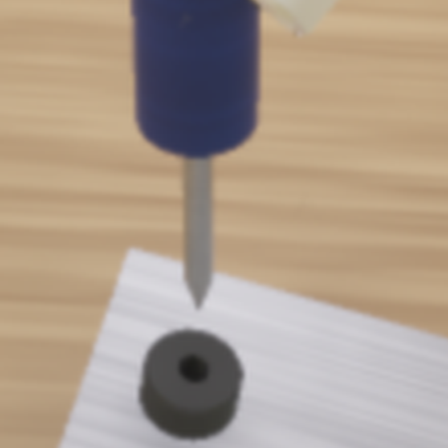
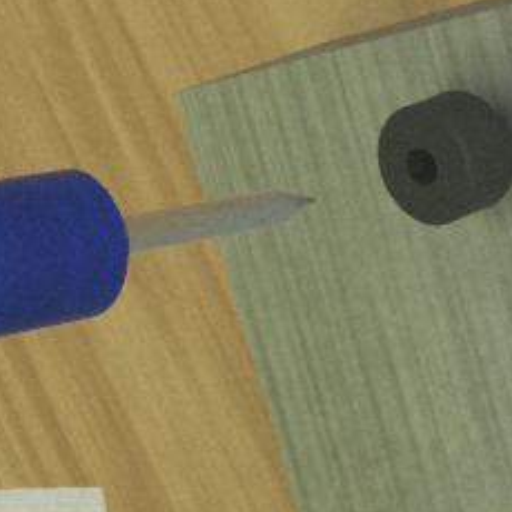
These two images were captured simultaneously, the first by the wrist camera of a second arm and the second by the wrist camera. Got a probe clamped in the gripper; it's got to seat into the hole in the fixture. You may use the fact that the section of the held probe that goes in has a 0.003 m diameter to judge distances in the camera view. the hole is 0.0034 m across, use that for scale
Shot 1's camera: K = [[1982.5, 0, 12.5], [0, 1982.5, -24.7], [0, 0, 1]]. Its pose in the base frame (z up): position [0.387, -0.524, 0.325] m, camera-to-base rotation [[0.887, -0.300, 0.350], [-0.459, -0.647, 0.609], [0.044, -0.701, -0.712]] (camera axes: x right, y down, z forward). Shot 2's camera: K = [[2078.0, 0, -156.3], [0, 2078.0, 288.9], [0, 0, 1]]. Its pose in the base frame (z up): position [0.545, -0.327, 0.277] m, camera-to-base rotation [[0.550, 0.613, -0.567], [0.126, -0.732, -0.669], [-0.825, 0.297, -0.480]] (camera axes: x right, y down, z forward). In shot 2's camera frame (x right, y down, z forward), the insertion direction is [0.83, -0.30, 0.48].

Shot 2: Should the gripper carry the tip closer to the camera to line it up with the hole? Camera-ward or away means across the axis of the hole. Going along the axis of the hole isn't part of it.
yes
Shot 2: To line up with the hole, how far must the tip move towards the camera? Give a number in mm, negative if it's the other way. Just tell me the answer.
0.9
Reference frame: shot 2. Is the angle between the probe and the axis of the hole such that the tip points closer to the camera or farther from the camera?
farther
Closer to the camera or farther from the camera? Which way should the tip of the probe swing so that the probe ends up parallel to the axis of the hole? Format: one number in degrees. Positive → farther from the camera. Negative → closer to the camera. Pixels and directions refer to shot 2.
-6
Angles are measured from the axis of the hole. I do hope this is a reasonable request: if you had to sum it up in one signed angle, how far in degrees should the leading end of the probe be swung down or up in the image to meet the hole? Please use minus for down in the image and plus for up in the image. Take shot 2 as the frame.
+7°
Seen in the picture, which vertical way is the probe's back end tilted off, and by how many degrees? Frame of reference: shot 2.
Up, 7°
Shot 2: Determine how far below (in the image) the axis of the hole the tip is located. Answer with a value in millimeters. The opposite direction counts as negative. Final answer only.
-0.7
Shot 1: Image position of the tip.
(198, 309)
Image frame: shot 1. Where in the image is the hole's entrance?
(193, 368)
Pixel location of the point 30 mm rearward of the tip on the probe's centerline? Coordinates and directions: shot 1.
(196, 86)
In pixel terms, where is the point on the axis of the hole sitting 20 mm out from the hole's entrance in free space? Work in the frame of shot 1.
(215, 255)
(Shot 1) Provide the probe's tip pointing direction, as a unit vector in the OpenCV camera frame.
[0.06, 0.79, 0.61]
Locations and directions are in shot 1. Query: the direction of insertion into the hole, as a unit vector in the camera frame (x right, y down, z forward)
[-0.04, 0.70, 0.71]
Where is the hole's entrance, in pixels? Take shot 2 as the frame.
(421, 166)
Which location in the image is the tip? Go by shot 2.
(313, 200)
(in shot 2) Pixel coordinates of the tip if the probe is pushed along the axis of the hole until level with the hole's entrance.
(411, 162)
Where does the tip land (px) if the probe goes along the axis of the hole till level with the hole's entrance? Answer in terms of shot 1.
(186, 374)
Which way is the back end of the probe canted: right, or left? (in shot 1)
It's canted left.
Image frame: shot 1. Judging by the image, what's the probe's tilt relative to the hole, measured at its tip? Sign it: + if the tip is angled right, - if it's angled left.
8°
